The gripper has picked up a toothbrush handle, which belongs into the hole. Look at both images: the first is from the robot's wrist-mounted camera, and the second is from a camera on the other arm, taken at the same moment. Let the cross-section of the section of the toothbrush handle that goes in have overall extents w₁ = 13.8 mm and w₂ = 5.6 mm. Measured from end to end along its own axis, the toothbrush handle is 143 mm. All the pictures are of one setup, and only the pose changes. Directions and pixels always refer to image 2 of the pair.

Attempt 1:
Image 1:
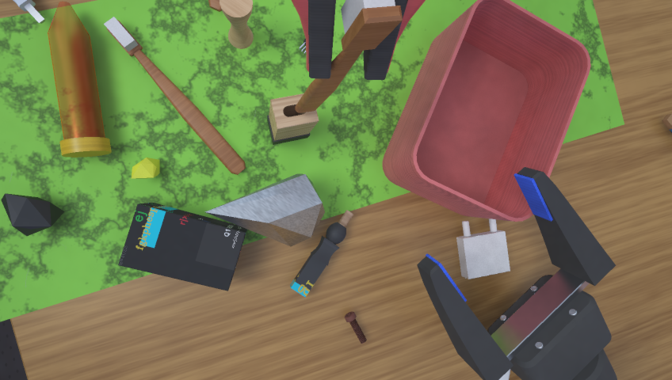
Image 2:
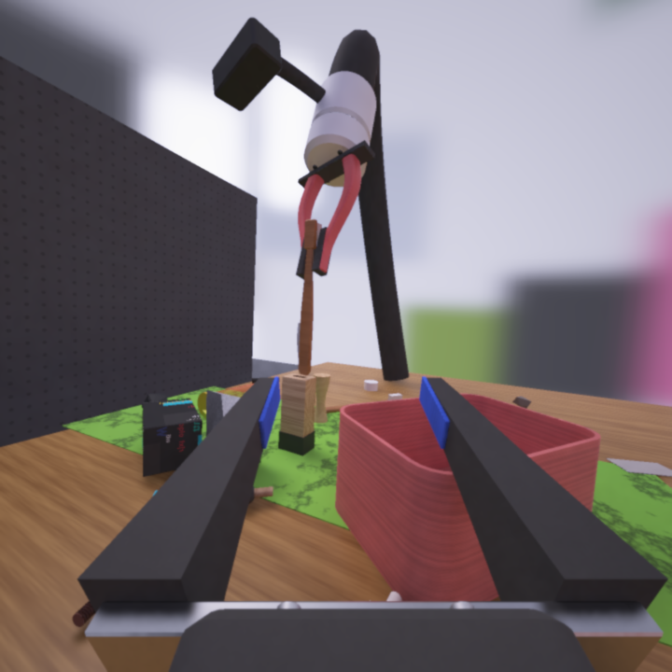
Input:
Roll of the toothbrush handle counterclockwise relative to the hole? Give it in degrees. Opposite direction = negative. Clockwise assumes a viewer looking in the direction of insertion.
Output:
-2.7

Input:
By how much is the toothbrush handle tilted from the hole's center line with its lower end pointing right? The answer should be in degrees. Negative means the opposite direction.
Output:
-0.1

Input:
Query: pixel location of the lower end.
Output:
(304, 374)

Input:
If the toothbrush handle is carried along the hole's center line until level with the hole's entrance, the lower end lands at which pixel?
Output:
(304, 377)

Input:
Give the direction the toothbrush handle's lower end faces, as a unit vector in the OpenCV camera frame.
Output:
[-0.06, 0.99, 0.12]

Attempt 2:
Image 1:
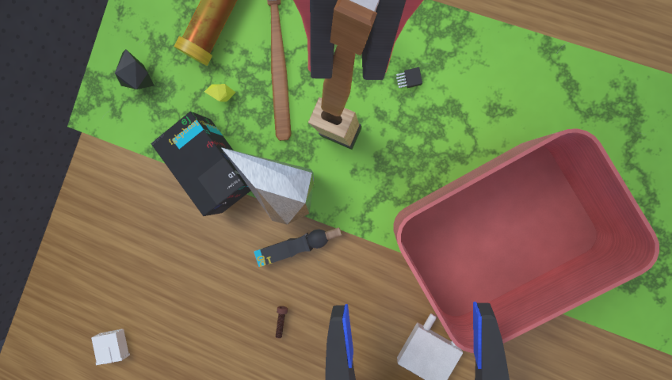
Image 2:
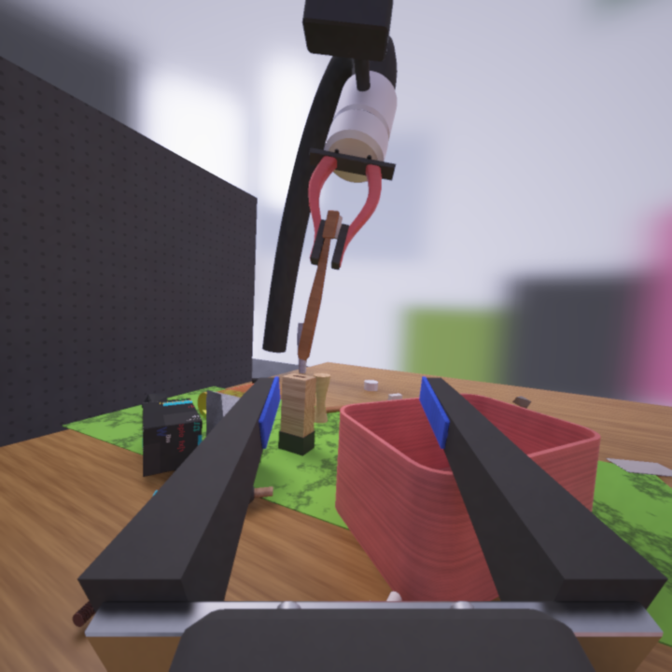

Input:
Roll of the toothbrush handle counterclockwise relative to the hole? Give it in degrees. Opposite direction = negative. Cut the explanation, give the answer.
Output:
0.8

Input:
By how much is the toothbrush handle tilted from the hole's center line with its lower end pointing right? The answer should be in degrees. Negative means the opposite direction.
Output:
-9.4

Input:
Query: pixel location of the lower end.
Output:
(302, 359)

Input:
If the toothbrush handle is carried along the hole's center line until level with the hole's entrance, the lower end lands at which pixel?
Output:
(301, 376)

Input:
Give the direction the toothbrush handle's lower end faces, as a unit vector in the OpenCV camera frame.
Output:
[-0.22, 0.97, 0.09]

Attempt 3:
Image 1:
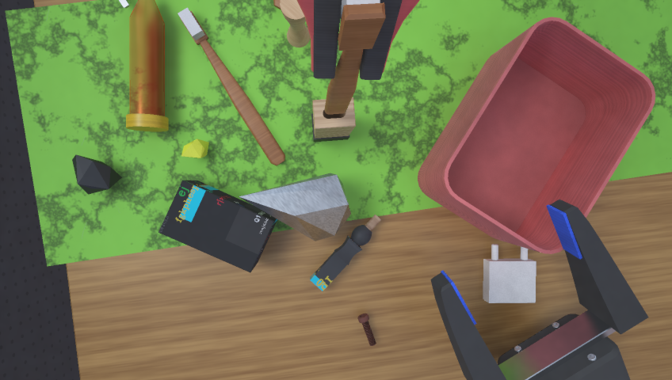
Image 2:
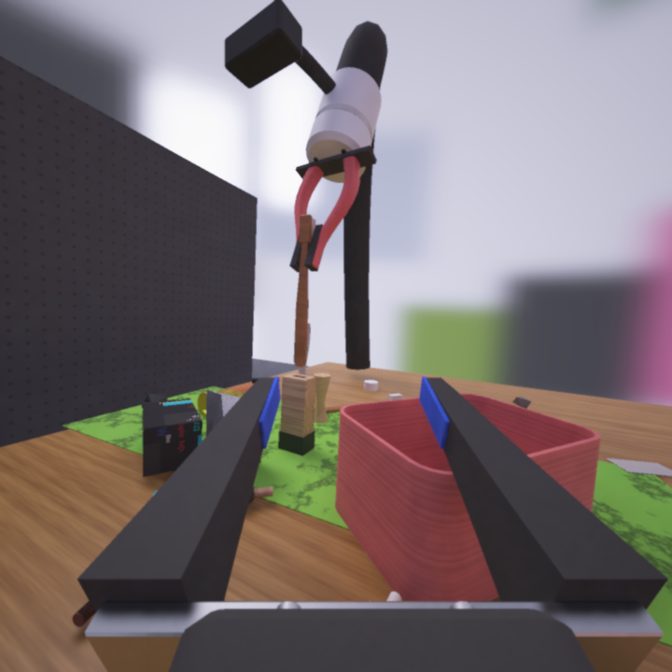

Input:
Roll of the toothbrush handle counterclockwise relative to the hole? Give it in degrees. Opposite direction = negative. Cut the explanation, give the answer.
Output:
0.0

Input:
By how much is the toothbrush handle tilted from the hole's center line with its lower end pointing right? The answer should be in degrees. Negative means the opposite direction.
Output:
0.0

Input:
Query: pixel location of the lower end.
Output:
(299, 366)

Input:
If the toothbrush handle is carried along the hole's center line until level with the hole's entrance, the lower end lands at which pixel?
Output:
(299, 376)

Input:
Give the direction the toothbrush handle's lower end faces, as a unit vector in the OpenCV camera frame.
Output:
[-0.05, 1.00, 0.07]

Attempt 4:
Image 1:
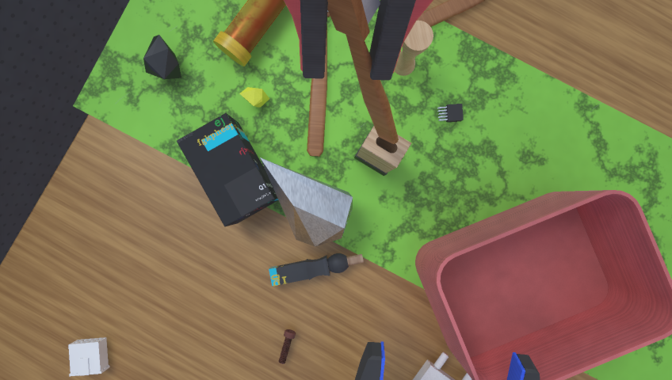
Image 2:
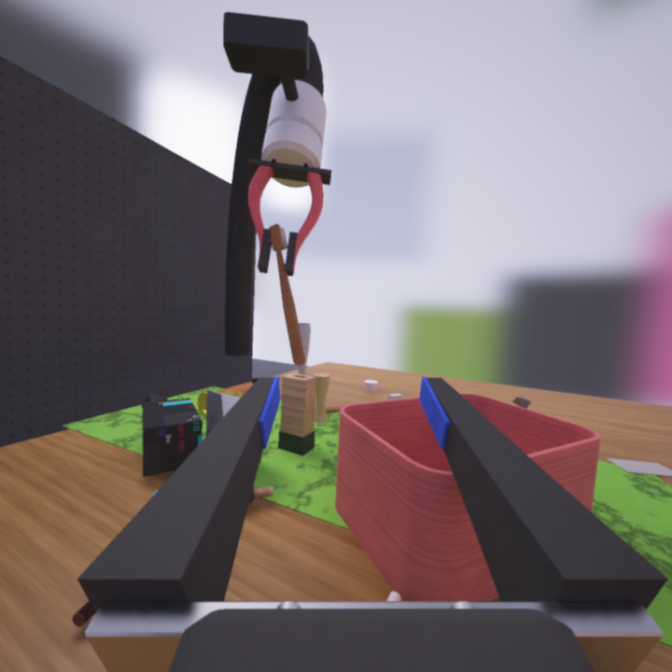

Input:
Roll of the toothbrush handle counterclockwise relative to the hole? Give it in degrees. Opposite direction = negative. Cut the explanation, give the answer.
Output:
0.8

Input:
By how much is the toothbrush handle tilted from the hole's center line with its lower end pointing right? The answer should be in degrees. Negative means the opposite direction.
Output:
13.0

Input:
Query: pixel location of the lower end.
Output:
(299, 364)

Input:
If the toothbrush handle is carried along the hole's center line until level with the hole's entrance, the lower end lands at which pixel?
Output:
(299, 375)

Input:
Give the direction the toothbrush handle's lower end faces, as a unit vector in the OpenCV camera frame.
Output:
[0.19, 0.98, -0.07]

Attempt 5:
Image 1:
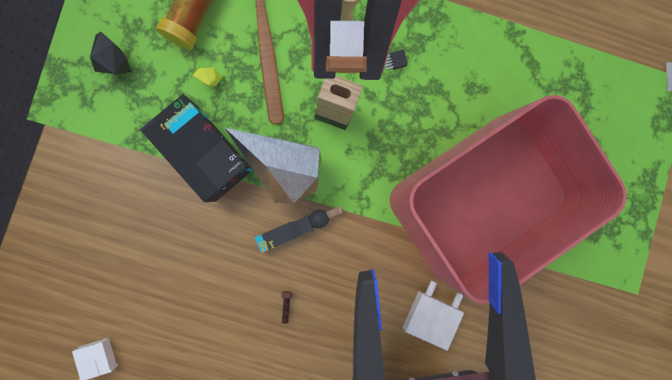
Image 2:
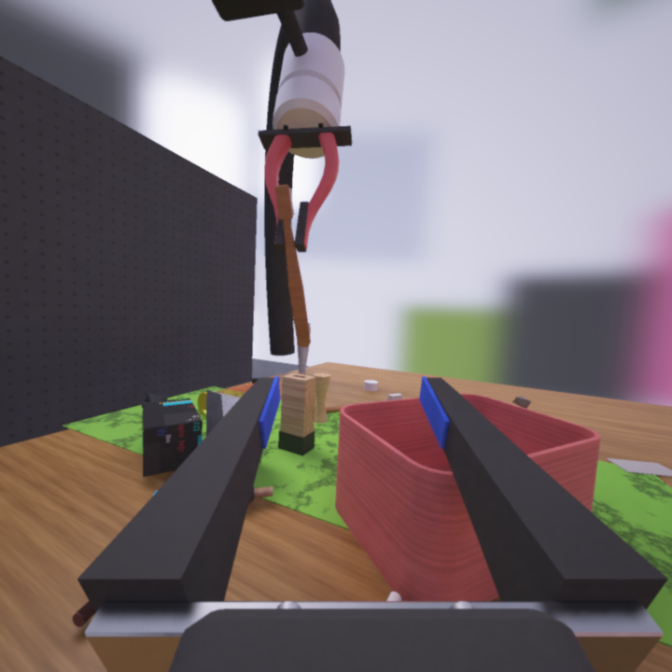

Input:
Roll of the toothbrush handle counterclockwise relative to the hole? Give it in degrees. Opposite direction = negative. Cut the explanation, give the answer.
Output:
19.5

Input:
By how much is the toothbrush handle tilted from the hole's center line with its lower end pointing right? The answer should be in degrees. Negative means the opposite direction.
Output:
9.8

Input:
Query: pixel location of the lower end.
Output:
(304, 346)

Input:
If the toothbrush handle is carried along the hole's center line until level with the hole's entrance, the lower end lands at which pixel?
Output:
(303, 375)

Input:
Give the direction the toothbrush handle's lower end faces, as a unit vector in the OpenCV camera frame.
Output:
[0.09, 0.93, 0.36]
